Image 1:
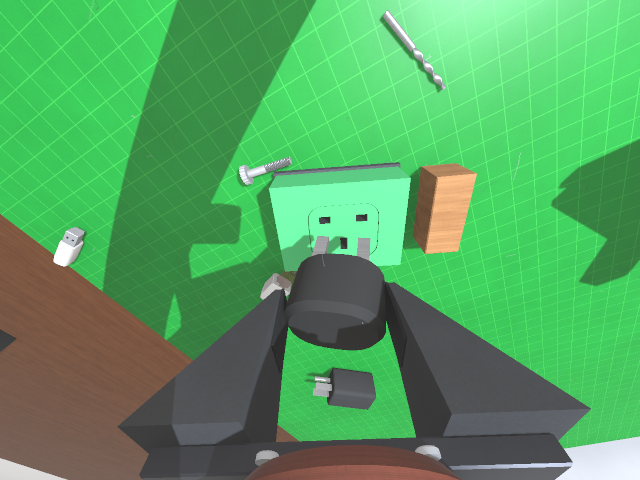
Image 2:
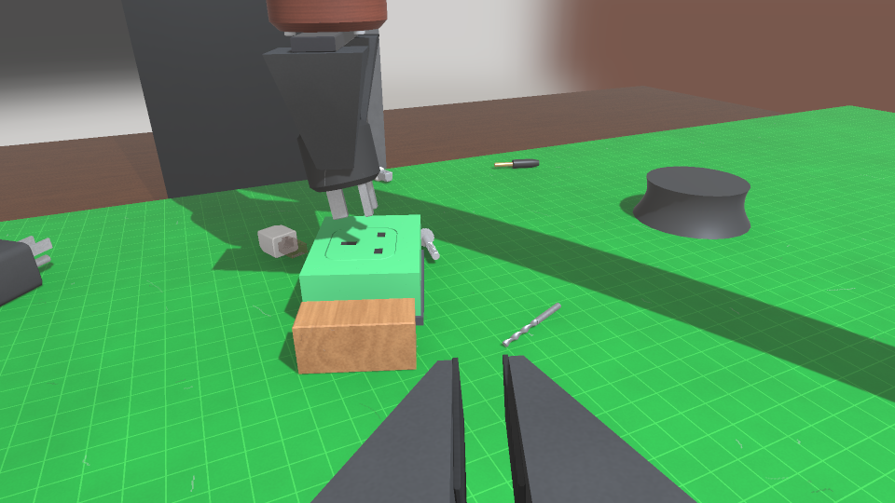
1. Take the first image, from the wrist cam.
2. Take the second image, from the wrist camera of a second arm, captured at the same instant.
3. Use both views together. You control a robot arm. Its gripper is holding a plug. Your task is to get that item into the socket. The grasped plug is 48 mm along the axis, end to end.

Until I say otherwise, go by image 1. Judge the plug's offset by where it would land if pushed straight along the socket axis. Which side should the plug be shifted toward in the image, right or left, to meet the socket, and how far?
Right, 1.4 mm
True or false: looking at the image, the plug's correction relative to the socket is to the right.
True
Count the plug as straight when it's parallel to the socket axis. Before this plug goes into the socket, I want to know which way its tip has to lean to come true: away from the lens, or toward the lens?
Away from the lens
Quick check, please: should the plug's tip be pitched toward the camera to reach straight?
No
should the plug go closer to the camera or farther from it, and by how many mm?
closer to the camera, 3.0 mm
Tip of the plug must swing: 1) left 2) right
1
